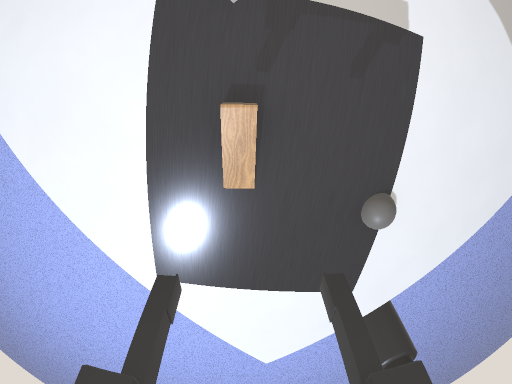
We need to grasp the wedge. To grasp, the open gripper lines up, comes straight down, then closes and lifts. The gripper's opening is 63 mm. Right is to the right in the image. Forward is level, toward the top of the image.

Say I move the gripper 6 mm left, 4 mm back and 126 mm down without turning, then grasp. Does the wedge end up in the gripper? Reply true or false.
false

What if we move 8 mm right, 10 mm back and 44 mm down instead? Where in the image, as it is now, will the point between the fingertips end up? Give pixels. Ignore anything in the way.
(263, 243)

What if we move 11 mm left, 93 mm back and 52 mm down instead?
(238, 319)

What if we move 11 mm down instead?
(250, 268)

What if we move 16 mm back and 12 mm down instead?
(250, 289)

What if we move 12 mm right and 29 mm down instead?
(273, 245)

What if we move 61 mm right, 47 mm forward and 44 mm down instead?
(362, 151)

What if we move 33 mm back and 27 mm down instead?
(251, 291)

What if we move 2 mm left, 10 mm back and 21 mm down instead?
(246, 269)
